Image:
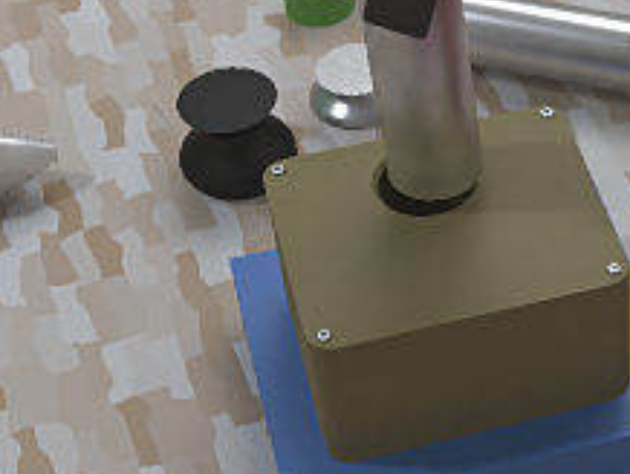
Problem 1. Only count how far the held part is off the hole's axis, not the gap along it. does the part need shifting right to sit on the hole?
no
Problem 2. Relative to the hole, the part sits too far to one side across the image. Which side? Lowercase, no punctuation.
right
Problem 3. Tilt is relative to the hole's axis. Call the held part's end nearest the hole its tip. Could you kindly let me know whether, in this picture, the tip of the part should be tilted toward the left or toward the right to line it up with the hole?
The tip should be tilted toward the left.
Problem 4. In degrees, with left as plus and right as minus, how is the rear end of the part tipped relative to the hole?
+2°
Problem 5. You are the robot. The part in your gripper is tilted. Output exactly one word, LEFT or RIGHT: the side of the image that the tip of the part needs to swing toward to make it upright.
LEFT
